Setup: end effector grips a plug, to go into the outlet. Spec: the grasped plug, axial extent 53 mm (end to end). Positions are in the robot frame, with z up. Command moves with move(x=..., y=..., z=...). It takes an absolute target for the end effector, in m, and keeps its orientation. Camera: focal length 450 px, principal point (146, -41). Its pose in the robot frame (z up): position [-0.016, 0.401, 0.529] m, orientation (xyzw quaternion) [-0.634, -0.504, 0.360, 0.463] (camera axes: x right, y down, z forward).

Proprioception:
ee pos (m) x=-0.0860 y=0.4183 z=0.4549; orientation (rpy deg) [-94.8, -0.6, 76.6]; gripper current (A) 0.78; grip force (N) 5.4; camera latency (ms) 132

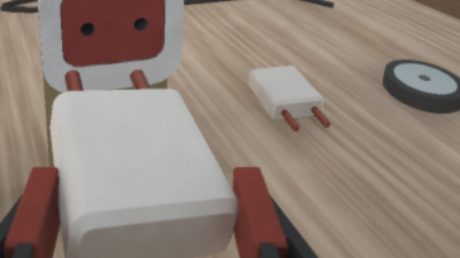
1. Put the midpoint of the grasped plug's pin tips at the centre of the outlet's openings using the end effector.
move(x=-0.1159, y=0.4261, z=0.4548)
